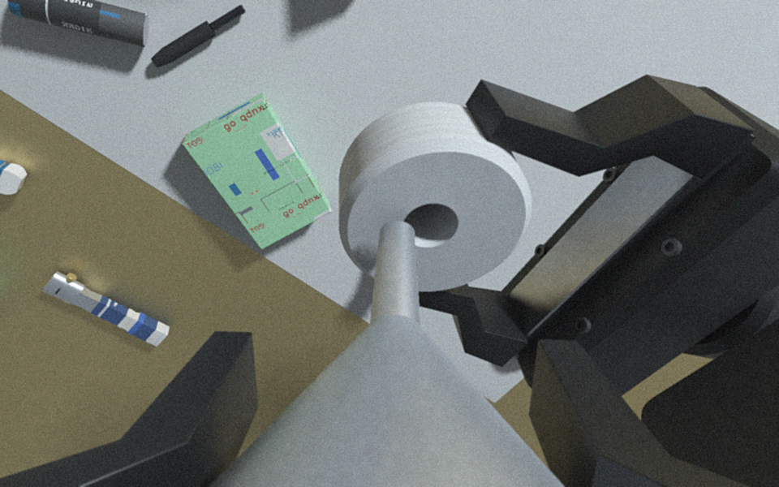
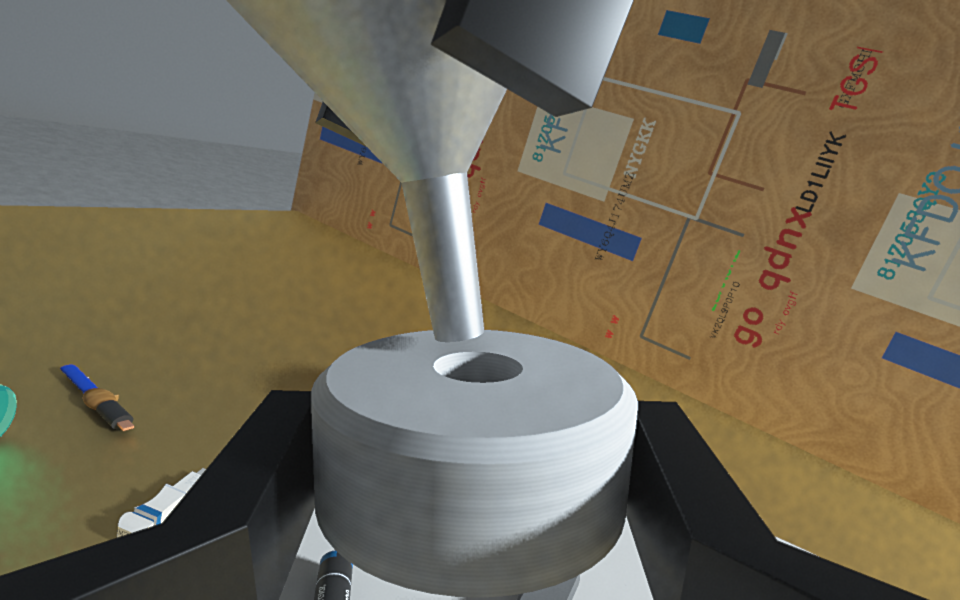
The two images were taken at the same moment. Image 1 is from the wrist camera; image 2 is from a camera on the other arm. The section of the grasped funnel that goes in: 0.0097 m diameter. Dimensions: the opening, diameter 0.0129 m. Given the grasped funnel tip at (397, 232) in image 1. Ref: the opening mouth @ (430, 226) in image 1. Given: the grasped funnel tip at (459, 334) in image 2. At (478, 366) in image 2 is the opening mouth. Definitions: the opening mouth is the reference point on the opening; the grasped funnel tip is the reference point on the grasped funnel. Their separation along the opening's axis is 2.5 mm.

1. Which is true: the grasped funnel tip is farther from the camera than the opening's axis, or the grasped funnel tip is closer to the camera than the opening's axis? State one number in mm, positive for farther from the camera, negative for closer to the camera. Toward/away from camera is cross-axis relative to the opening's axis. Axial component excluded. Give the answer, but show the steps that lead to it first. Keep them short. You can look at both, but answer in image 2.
Image 2: tip at (459, 334), opening at (478, 366)
Image 1: tip at (397, 232), opening at (430, 226)
Let g be the gap along the axis, d the offset away from image 2's camera, and s the offset to the right in image 2
s ≈ -3.0 mm
In image 2 it looks 4.8 mm out along the axis: 0.94 g + 0.34 d + 0.01 s = 4.8
In image 1 it looks -7.5 mm across the axis (right is positive): -0.78 d + 0.63 s = -7.5
Solving: g = 2.5 mm, d = 7.2 mm
Answer: +7.2
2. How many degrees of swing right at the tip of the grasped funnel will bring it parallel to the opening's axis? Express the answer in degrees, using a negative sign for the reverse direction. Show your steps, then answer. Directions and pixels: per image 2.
Tip at (459, 334)
30 mm back along its center line: (427, 136)
If it were straight, that would be at (465, 134)
The difference has a component of 38.1 px left
At about 6.94 px/mm, that's 38.1 / 6.94 = 5.5 mm
Its rear end leans asin(5.5 / 30) = 11° that way, so its tip points right
Answer: -11
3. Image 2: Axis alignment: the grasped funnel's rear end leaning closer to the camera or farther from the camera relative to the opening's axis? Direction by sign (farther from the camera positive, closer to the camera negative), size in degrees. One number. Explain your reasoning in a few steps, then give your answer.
If it were straight, the grasped funnel would be seen about 73° from end-on
It's seen about 75° from end-on
Its rear end leans 75 - 73 = 2° farther from the camera, so its tip points closer to the camera
Answer: +2
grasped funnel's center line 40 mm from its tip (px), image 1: (392, 410)
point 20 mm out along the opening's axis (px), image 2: (483, 228)
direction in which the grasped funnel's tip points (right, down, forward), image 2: [0.15, 0.97, 0.21]
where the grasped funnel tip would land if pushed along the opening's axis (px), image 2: (459, 349)
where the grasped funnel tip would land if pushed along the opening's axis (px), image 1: (396, 225)
